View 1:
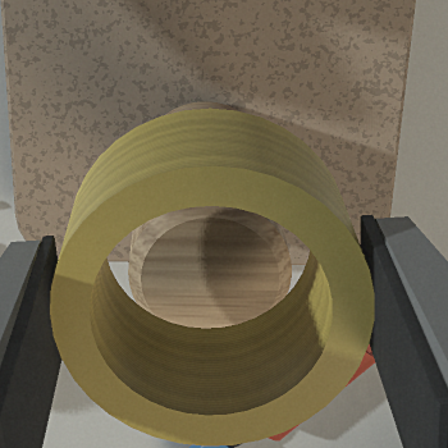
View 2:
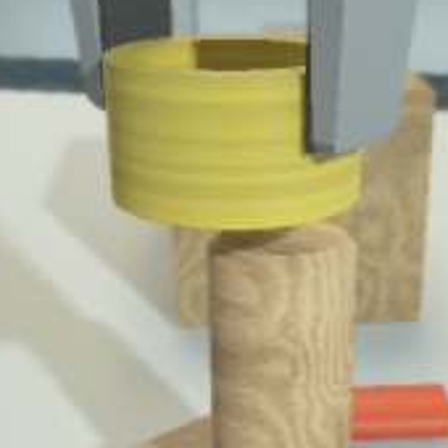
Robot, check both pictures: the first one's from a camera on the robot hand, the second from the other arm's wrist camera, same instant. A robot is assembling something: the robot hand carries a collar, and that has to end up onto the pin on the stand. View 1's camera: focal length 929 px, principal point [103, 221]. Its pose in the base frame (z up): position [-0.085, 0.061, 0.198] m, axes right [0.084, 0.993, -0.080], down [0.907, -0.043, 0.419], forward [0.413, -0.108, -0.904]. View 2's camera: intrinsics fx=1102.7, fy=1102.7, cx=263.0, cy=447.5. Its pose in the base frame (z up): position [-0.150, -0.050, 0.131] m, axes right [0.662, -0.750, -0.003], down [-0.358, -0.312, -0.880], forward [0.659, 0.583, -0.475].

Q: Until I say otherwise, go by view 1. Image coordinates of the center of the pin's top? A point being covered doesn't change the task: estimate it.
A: [209, 280]
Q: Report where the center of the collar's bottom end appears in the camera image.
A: [206, 239]
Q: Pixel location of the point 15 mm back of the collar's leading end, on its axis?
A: [208, 294]
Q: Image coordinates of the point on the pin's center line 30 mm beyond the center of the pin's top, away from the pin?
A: [215, 401]
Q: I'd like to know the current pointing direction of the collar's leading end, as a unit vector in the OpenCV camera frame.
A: [0.08, -0.42, 0.90]
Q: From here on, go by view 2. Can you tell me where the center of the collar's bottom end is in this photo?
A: [235, 193]
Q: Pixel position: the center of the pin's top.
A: [282, 235]
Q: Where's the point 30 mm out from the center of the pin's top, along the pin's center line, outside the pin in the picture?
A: [283, 37]
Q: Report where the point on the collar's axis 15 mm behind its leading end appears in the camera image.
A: [233, 90]
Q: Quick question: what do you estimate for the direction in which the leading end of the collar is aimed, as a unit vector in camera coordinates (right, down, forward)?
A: [0.00, 0.88, 0.48]
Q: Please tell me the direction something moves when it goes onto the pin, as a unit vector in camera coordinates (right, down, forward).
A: [0.00, 0.88, 0.47]
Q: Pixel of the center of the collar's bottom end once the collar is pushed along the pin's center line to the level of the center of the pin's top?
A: [236, 252]
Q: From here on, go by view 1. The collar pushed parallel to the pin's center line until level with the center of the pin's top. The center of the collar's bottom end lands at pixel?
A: [205, 212]
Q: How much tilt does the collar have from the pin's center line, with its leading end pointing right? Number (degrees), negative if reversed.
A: 0
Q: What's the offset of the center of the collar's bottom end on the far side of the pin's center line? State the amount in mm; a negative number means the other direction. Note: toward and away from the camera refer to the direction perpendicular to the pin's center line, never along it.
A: -11.1
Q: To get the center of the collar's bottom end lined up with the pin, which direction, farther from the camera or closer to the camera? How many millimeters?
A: 11.1 mm farther
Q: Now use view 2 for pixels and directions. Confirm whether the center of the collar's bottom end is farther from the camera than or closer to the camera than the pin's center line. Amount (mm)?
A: 8.4 mm closer
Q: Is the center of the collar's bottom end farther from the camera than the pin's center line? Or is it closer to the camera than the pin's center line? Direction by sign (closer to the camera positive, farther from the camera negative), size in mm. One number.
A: 8.4
